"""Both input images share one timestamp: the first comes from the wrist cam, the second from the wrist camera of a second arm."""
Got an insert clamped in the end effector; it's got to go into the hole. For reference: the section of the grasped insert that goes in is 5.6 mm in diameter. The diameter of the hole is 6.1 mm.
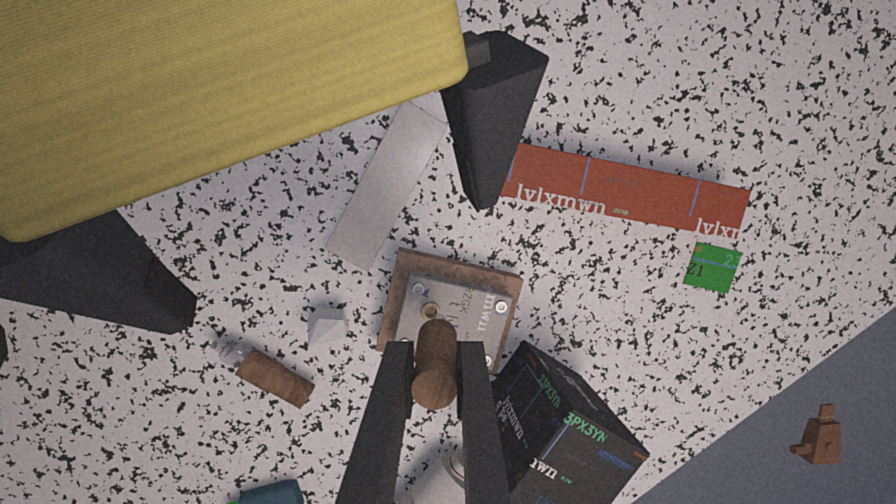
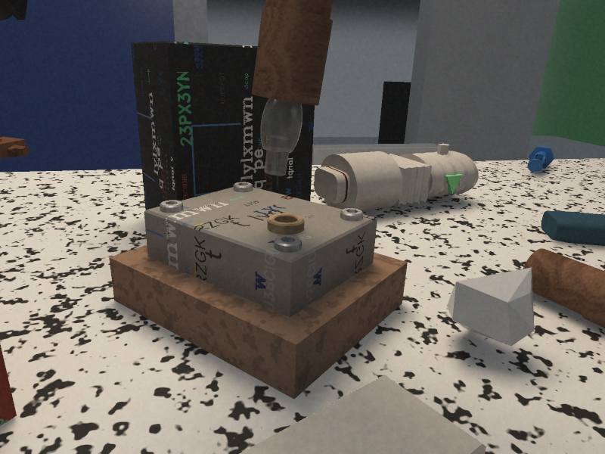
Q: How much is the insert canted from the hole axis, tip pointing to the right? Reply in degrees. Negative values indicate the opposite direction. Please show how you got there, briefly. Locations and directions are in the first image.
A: Tip at [438, 318]
50 mm back along its center line: [434, 377]
If it were straight, that would be at [449, 367]
The difference has a component of 16.9 px to the left
At about 2.91 px/mm, that's 16.9 / 2.91 = 5.8 mm
Its tail end leans asin(5.8 / 50) = 7° that way, so its tip points to the right
Answer: 7
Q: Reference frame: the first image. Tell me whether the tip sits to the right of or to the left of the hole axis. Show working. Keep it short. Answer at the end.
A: Tip at [438, 318], hole at [430, 312]
Gap along the axis ≈ 12.1 mm
Pushed straight in, it lands at [436, 310]
Its miss has a component of 6.4 px to the right
Scale that way ≈ 2.03 px/mm
Offset = 6.4 / 2.03 = 3.2 mm
Answer: right
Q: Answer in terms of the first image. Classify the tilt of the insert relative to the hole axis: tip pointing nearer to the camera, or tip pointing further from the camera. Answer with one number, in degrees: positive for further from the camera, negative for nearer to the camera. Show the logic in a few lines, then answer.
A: Tip at [438, 318]
50 mm back along its center line: [434, 377]
If it were straight, that would be at [449, 367]
The difference has a component of 7.6 px further from the camera
At about 2.68 px/mm, that's 7.6 / 2.68 = 2.8 mm
Its tail end leans asin(2.8 / 50) = 3° that way, so its tip points nearer to the camera
Answer: -3
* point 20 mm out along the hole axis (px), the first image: [433, 326]
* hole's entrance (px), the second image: [286, 218]
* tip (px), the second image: [274, 173]
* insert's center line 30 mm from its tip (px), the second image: [292, 48]
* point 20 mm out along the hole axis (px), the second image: [288, 142]
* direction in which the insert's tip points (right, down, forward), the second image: [-0.16, 0.93, 0.32]
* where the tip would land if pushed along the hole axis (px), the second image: [273, 217]
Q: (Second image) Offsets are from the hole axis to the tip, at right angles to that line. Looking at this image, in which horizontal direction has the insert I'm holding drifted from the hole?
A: To the left.
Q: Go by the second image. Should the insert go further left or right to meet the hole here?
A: right
